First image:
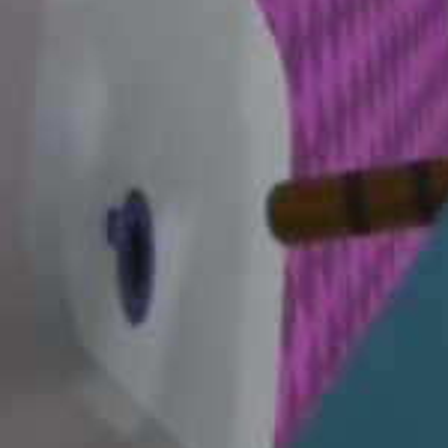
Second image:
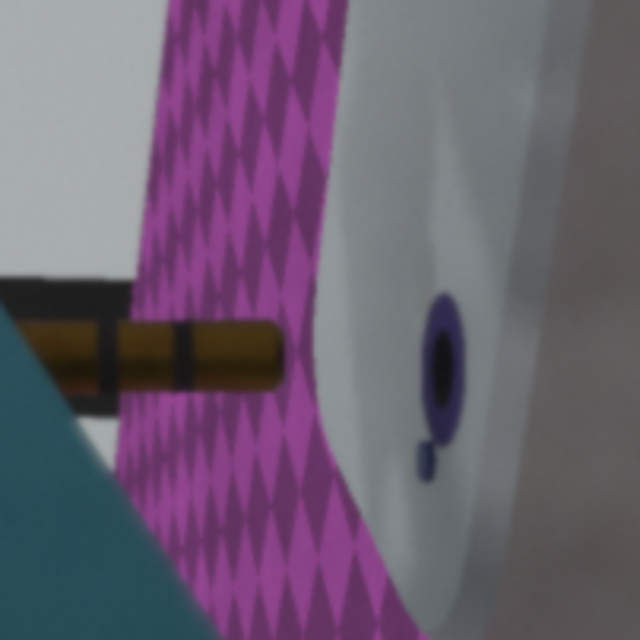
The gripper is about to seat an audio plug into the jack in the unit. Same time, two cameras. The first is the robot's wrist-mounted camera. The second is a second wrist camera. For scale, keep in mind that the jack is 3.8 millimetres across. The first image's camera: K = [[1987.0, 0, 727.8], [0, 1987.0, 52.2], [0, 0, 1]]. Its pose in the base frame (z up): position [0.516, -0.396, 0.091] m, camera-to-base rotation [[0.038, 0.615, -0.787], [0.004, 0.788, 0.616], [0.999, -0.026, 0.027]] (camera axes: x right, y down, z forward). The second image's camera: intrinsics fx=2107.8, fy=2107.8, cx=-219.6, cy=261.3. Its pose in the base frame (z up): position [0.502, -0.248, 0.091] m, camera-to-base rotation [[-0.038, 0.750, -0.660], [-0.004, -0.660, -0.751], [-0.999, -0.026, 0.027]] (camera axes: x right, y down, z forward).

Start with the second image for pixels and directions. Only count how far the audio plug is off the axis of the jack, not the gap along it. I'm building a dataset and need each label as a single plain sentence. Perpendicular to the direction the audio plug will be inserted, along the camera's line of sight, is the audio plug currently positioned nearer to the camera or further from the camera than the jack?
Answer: It is positioned further from the camera.

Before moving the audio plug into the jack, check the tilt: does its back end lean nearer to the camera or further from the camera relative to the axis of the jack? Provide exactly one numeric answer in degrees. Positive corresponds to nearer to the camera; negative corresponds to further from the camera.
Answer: -7

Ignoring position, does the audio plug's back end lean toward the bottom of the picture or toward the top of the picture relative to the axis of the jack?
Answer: down

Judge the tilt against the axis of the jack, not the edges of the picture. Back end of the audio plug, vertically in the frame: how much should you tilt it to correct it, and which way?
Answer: 2°, up
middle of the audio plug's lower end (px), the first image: [272, 216]
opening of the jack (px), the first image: [135, 256]
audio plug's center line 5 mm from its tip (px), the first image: [366, 201]
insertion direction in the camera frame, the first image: [-1.00, 0.03, -0.03]
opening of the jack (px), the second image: [443, 369]
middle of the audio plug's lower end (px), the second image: [283, 355]
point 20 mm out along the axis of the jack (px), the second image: [9, 358]
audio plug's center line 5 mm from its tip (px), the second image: [176, 356]
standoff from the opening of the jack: 7.0 mm
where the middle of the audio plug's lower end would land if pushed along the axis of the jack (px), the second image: [432, 359]
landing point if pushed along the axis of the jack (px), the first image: [137, 220]

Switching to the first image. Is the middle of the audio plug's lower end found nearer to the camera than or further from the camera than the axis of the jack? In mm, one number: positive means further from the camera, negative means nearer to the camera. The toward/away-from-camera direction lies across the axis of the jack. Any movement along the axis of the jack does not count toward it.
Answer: 0.3
